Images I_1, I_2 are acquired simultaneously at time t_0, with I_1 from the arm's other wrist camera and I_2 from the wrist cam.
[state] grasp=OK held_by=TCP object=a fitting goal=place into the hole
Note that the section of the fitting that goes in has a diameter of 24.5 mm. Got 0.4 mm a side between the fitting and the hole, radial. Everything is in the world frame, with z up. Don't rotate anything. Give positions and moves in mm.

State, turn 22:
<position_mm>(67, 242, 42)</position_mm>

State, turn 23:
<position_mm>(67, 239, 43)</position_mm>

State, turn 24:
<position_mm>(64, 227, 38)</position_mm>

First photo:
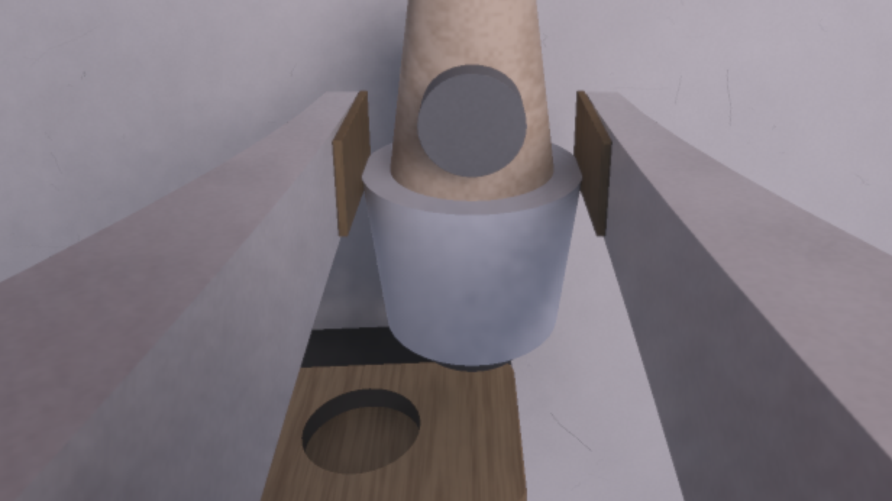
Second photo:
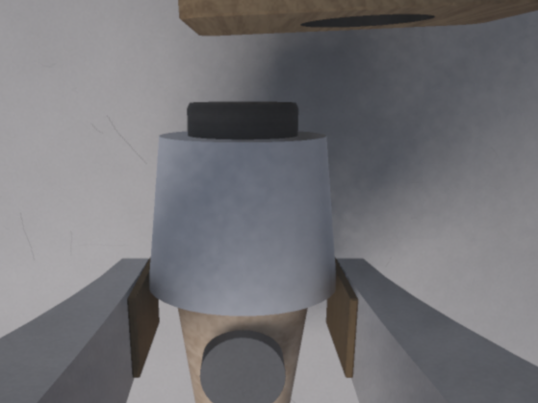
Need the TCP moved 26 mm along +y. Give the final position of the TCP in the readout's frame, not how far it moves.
(64, 253, 38)
